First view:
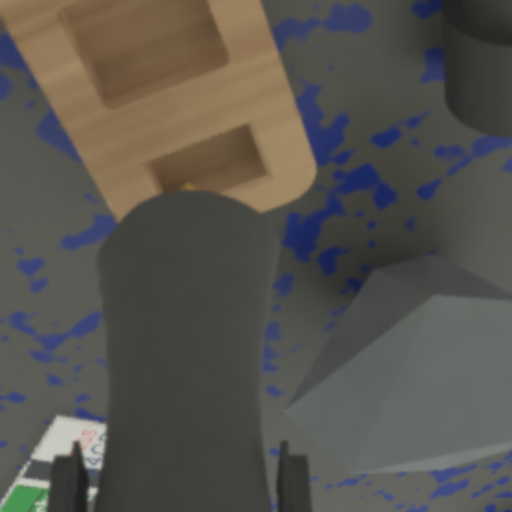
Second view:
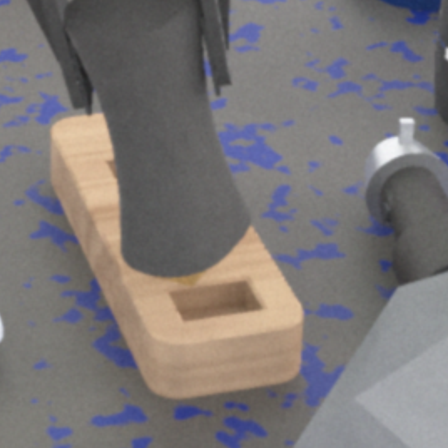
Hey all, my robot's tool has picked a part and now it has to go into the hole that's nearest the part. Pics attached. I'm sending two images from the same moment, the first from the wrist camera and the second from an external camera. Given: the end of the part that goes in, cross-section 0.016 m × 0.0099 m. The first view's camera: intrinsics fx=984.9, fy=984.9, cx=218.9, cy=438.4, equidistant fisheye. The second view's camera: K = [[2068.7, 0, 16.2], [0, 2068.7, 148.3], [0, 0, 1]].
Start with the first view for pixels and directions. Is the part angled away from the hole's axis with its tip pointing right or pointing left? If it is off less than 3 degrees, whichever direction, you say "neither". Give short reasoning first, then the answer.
Tip at (187, 222)
30 mm back along its center line: (183, 378)
If it were straight, that would be at (227, 366)
The difference has a component of 45.9 px left
At about 7.16 px/mm, that's 45.9 / 7.16 = 6.4 mm
Its back end leans asin(6.4 / 30) = 12° that way, so its tip points right
So: Right
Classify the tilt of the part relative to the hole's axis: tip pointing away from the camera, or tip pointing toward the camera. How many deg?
Toward, 1 degree
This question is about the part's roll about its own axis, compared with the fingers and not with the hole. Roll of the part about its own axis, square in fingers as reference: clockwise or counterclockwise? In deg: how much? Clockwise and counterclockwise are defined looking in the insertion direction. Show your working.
Across its tip, its midline runs from (161, 212) to (212, 233)
Square in the fingers, that would run from (158, 223) to (217, 222)
So it's rolled about 32° clockwise
So: Clockwise, 32 degrees
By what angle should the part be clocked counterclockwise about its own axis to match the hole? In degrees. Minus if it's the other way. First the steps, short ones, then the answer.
Across its tip, its midline runs from (161, 212) to (212, 233)
Matched to the hole, that would run from (177, 203) to (197, 241)
So it's rolled about 41° counterclockwise
So: -41
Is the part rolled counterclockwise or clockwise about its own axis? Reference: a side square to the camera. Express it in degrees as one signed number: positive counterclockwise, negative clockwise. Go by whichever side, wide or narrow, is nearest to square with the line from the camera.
-29
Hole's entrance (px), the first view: (207, 171)
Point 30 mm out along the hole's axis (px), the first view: (248, 301)
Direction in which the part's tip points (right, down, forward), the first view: [0.00, -0.86, 0.51]
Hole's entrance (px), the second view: (215, 298)
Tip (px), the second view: (192, 261)
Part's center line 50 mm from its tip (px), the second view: (147, 68)
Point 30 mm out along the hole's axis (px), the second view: (220, 181)
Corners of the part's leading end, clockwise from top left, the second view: (192, 236), (228, 245), (192, 286), (155, 277)
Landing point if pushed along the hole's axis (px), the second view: (191, 300)
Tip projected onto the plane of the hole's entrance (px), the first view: (176, 182)
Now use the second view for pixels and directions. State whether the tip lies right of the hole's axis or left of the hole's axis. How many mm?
Left, 5.3 mm
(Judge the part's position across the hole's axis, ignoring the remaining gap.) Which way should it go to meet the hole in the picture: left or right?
Right
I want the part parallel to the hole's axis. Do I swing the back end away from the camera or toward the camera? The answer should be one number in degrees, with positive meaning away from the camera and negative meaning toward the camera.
4
